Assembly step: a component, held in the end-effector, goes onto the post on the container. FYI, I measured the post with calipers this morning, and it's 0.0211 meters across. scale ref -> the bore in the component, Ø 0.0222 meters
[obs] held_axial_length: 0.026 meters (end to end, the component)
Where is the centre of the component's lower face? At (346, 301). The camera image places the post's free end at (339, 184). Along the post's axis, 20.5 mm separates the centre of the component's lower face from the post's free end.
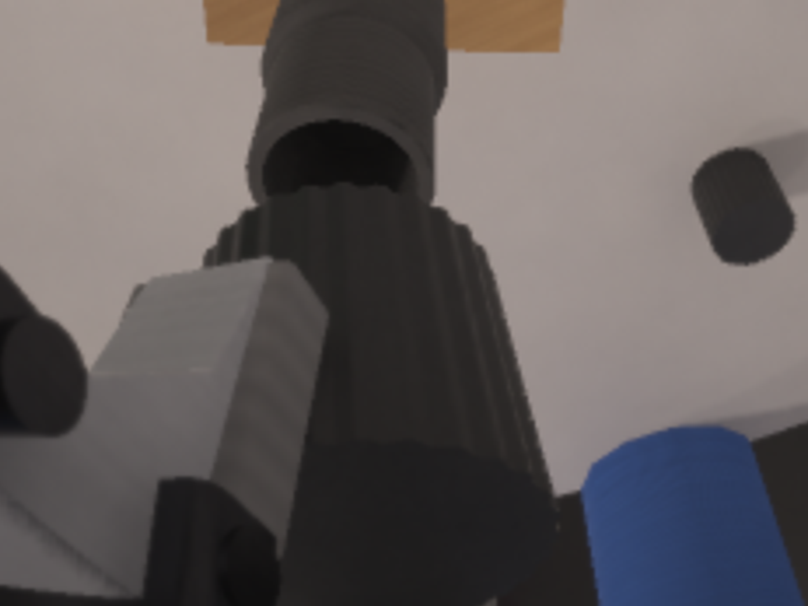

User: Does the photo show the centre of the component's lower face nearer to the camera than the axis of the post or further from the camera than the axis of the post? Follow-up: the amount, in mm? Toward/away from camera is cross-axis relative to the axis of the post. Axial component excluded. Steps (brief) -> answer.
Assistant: Leading end at (346, 301), post at (339, 184)
Gap along the axis ≈ 20.5 mm
Pushed straight on, it lands at (359, 164)
Its miss has a component of 21.9 px nearer to the camera
Scale that way ≈ 7.17 px/mm
Offset = 21.9 / 7.17 = 3.1 mm
So: 3.1 mm nearer
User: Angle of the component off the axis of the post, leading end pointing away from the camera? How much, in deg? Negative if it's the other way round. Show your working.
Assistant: Leading end at (346, 301)
20 mm back along its center line: (359, 482)
If it were straight, that would be at (332, 489)
The difference has a component of 8.3 px nearer to the camera
At about 6.82 px/mm, that's 8.3 / 6.82 = 1.2 mm
Its back end leans asin(1.2 / 20) = 3° that way, so its leading end points further from the camera
So: 3
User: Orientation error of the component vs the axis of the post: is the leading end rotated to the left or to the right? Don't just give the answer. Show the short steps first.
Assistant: Leading end at (346, 301)
20 mm back along its center line: (359, 482)
If it were straight, that would be at (332, 489)
The difference has a component of 25.9 px to the right
At about 13.87 px/mm, that's 25.9 / 13.87 = 1.9 mm
Its back end leans asin(1.9 / 20) = 5° that way, so its leading end points to the left
So: Left
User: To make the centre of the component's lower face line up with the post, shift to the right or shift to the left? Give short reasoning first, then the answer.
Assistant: Leading end at (346, 301), post at (339, 184)
Gap along the axis ≈ 20.5 mm
Pushed straight on, it lands at (359, 164)
Its miss has a component of 17.0 px to the right
Scale that way ≈ 9.25 px/mm
Offset = 17.0 / 9.25 = 1.8 mm
So: Left
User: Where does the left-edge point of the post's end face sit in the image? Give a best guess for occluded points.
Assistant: (248, 171)
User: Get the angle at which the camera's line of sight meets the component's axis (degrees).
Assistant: 43
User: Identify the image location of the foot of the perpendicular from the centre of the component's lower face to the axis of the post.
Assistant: (324, 321)
